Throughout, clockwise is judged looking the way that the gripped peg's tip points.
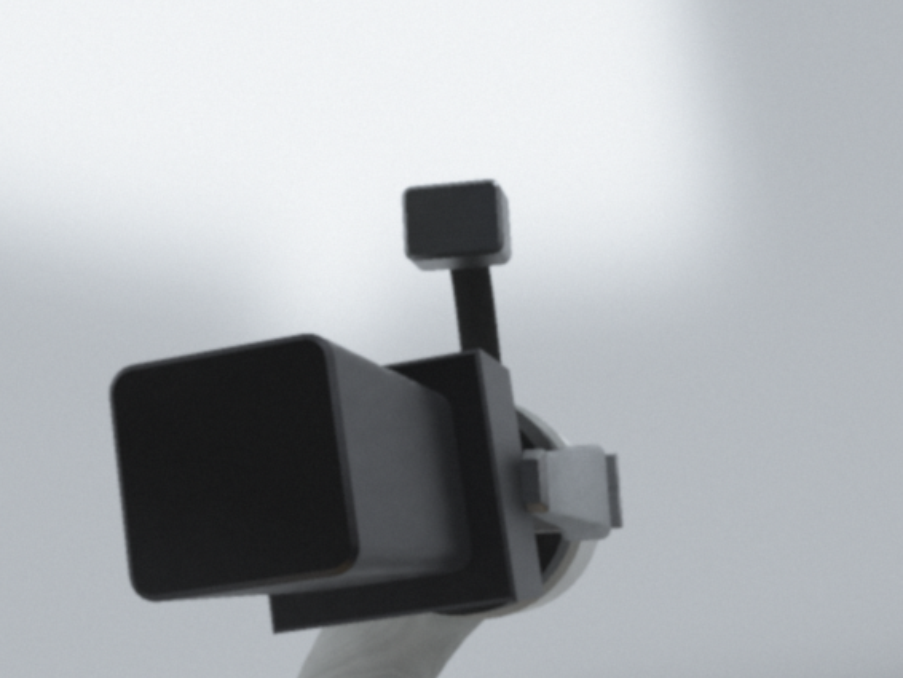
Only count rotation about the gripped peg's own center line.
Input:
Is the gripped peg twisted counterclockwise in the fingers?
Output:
no
